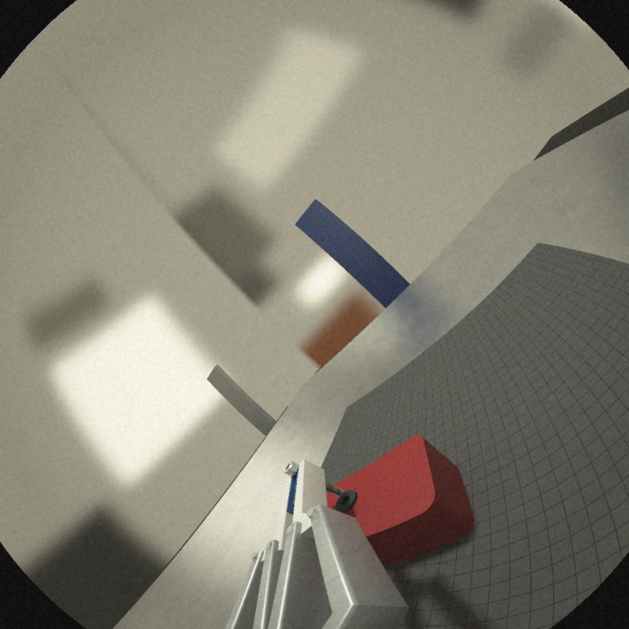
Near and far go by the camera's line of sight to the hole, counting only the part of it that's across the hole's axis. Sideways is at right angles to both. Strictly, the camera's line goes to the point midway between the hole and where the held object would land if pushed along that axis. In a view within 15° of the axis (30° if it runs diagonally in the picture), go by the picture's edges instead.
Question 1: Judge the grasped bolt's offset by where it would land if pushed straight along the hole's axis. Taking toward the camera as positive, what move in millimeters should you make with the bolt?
4 mm
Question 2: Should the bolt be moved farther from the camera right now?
No
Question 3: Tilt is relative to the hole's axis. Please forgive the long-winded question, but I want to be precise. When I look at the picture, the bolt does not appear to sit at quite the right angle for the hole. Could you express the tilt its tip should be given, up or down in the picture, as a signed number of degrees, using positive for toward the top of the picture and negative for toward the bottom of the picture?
-8.3°
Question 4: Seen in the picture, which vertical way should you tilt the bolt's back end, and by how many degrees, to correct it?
Up, 8.3°
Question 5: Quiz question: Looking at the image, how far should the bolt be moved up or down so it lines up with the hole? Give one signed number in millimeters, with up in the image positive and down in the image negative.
-2 mm
